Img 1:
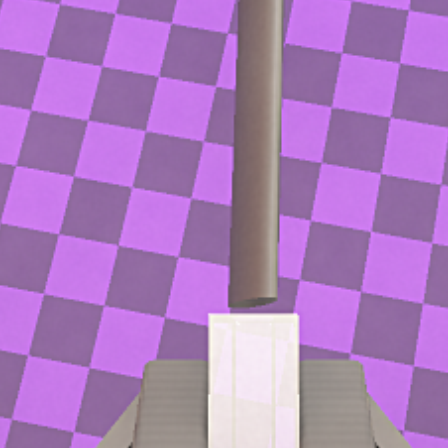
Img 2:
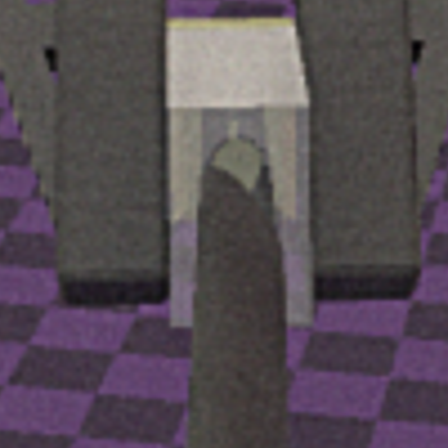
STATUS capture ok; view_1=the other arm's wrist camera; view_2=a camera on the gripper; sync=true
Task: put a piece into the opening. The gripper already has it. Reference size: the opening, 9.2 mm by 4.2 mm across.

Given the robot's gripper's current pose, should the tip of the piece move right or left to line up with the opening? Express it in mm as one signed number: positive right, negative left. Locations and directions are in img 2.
-0.2
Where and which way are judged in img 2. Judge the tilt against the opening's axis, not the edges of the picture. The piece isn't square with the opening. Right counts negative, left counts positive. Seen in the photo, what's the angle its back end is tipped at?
2°
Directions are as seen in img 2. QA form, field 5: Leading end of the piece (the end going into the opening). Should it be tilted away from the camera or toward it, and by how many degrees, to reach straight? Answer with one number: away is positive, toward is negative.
6°
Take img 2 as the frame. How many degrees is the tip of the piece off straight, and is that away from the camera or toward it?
6°, toward the camera
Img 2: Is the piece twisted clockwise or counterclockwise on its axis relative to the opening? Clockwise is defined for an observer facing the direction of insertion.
Counterclockwise
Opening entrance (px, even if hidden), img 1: (253, 319)
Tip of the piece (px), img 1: (252, 303)
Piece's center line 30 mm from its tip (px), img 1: (260, 20)
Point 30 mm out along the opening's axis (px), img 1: (253, 25)
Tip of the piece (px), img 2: (242, 222)
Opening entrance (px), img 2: (239, 216)
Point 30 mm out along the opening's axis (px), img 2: (252, 393)
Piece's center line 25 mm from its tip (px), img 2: (240, 413)
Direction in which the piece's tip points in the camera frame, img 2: [0.02, -0.28, 0.96]
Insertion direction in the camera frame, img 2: [0.00, -0.18, 0.98]
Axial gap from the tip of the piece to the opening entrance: 1.6 mm
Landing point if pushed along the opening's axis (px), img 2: (242, 214)
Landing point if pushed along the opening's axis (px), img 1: (252, 319)
